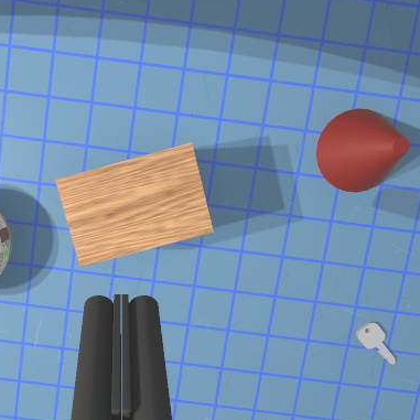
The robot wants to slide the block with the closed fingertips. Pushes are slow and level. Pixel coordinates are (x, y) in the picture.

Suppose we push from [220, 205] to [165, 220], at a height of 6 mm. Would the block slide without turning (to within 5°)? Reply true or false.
false
